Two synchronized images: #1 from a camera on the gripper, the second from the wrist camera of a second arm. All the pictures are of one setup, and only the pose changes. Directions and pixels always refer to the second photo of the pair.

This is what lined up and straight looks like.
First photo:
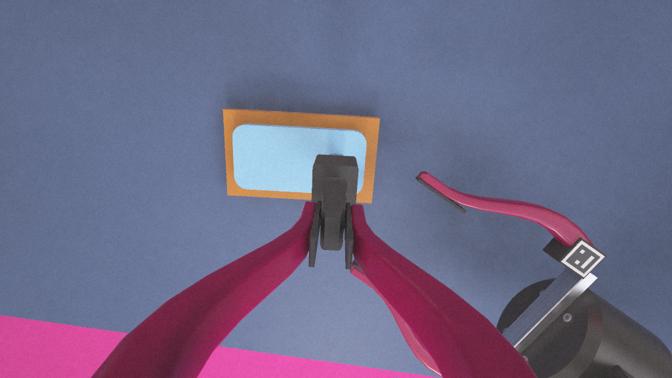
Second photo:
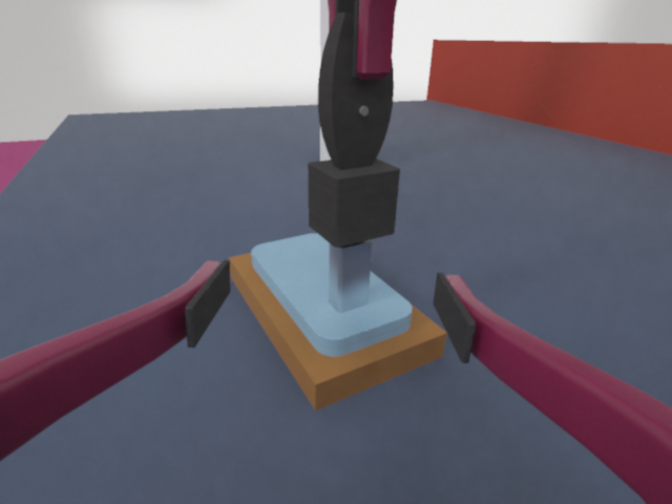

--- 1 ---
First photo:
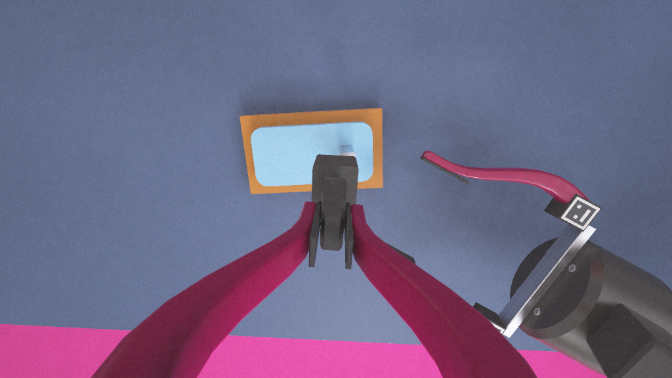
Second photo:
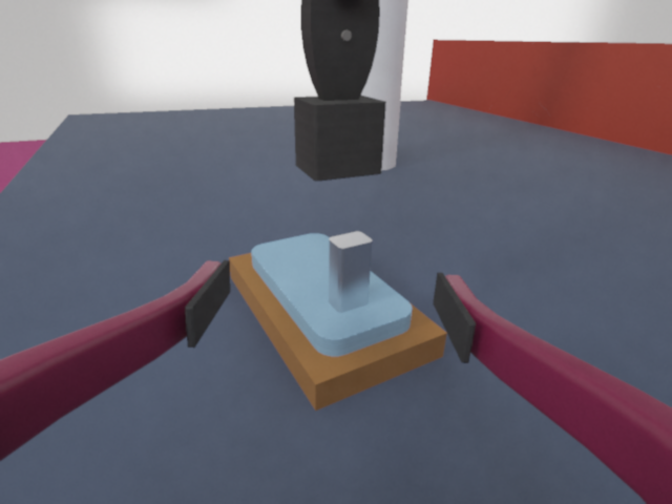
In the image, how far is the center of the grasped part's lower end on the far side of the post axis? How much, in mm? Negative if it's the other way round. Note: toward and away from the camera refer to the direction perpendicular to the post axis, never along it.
6.0
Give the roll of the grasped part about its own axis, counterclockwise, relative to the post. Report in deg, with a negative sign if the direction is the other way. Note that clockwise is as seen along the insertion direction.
-6
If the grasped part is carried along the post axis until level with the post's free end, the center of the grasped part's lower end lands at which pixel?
(336, 232)

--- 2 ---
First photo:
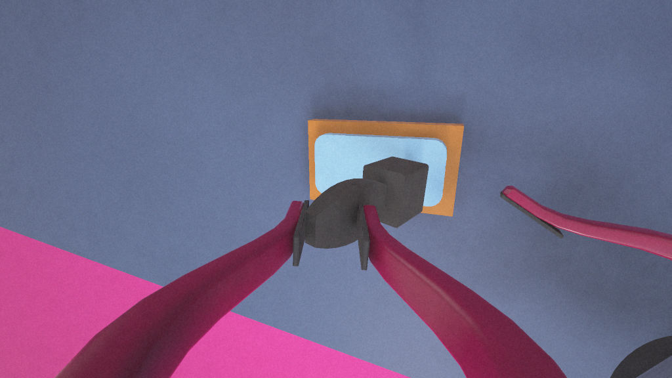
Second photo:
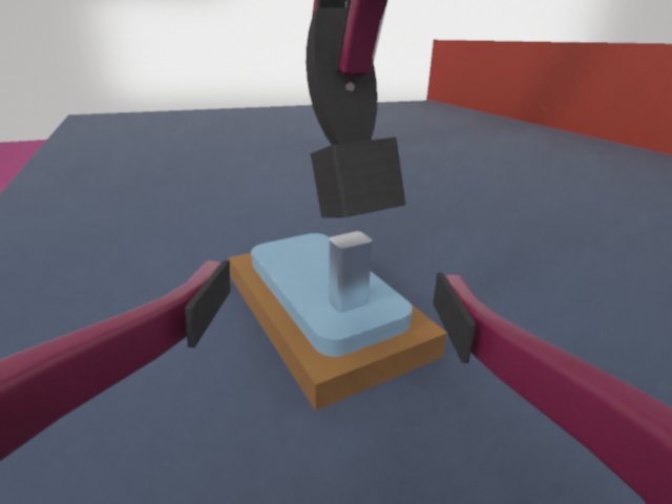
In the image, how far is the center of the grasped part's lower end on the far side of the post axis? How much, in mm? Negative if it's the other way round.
2.7
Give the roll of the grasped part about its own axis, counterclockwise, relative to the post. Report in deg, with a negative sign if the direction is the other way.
-3
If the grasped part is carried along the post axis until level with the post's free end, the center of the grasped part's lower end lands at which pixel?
(361, 237)

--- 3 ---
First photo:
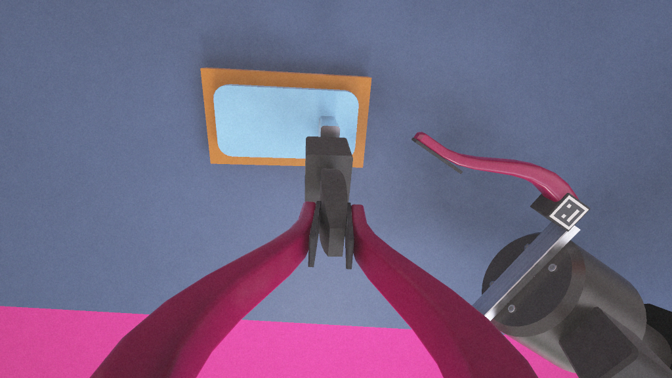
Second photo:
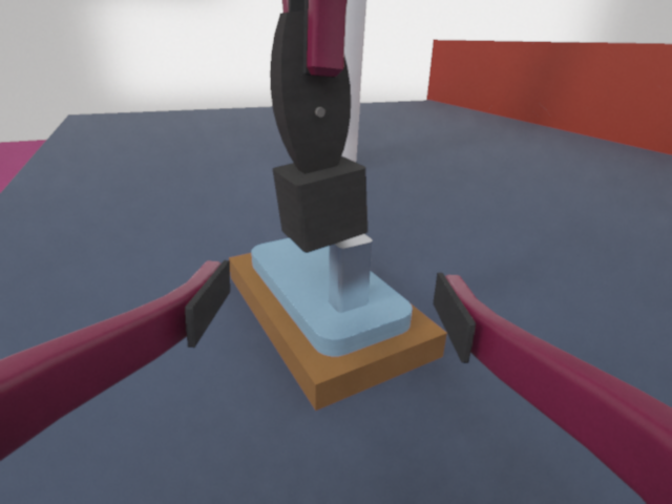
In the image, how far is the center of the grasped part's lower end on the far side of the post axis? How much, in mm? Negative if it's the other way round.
-3.2
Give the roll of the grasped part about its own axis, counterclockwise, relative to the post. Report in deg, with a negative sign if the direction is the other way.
0
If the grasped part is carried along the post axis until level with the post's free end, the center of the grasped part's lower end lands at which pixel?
(324, 242)

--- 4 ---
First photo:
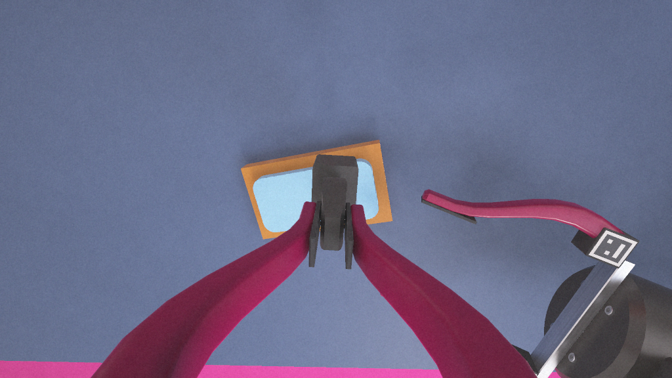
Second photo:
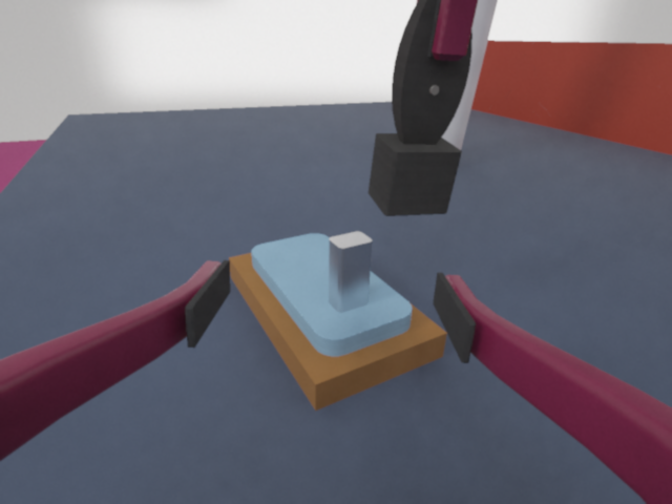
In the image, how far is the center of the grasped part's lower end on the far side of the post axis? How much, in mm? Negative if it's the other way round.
15.3
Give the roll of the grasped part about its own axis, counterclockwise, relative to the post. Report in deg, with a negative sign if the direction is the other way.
-15
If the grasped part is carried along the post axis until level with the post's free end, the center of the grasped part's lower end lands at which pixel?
(403, 227)
